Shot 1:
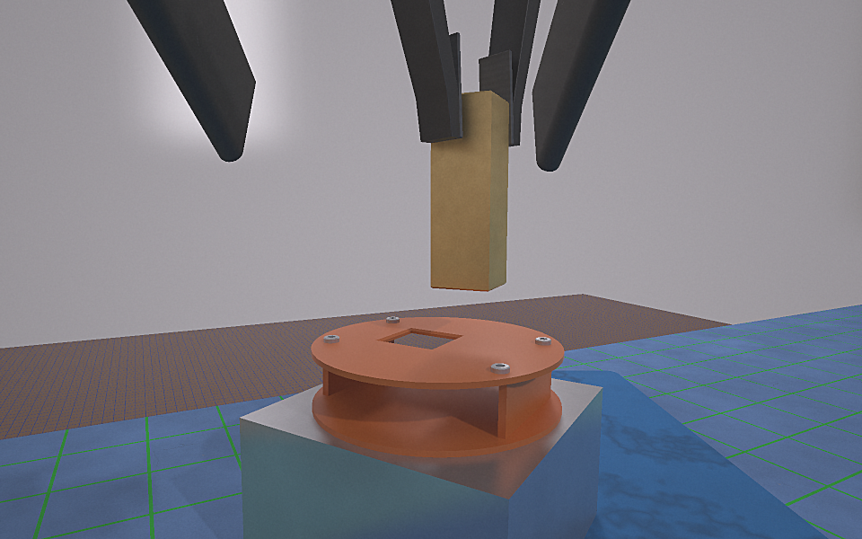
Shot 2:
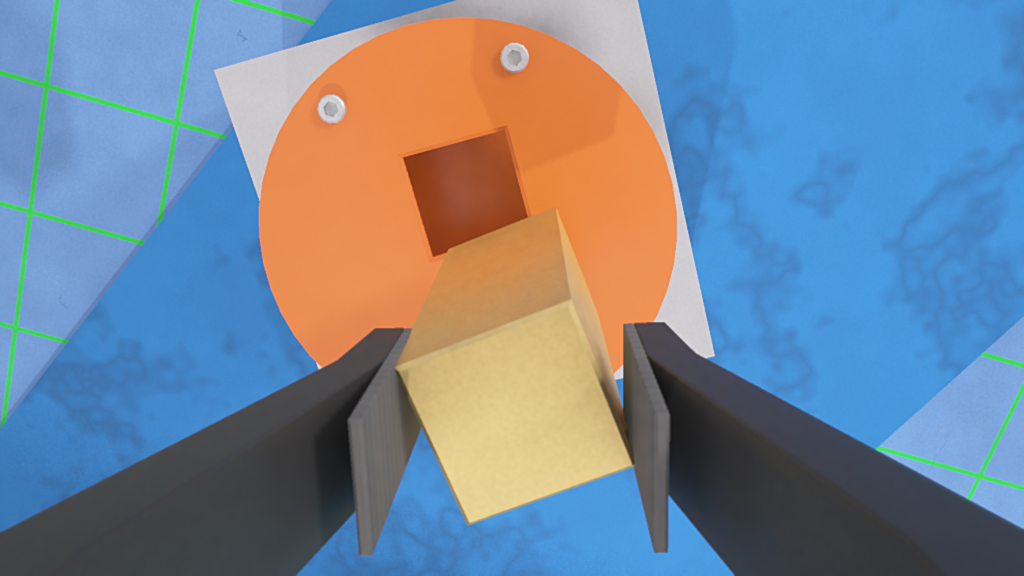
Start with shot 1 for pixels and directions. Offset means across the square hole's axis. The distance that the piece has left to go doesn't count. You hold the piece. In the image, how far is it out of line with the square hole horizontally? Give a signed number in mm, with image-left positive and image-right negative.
-20.9 mm

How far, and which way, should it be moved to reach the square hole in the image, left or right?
20.9 mm left
